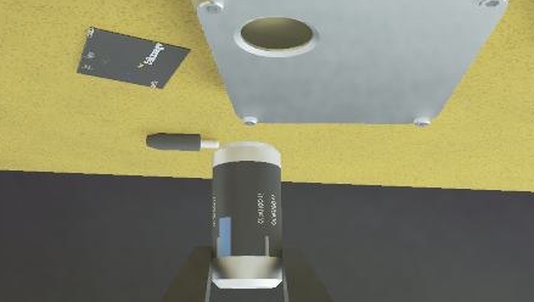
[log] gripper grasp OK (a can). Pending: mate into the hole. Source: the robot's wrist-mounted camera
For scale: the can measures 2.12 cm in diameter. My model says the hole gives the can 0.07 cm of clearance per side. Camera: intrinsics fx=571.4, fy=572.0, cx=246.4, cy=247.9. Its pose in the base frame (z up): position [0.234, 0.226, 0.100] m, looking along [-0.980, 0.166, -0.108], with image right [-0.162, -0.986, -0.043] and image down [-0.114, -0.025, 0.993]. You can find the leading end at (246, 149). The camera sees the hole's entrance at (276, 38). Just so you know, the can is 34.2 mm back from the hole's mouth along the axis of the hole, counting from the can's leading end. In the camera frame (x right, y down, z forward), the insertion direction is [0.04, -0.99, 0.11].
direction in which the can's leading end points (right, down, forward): [0.00, -0.99, 0.11]

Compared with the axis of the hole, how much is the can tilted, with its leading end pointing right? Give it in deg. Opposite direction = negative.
-3
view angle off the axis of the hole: 64°

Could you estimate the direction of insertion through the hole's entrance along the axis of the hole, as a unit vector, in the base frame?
[0.00, 0.00, -1.00]

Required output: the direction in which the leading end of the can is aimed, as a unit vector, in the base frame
[0.01, 0.05, -1.00]
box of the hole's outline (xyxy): [240, 19, 312, 54]
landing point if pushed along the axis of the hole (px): (251, 44)
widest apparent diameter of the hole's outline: 73 px
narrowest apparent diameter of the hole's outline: 35 px
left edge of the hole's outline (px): (240, 36)
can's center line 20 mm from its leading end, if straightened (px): (243, 212)

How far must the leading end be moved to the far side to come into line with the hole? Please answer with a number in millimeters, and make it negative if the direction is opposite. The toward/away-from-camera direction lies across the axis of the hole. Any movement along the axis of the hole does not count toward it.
-5

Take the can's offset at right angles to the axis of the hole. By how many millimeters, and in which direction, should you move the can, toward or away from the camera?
5 mm toward the camera

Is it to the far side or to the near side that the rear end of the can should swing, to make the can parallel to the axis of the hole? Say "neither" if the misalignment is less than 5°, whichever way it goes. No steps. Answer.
neither
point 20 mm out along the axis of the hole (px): (273, 100)
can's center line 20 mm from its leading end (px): (246, 213)

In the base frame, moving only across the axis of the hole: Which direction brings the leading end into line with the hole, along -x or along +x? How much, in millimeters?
+x, 3 mm
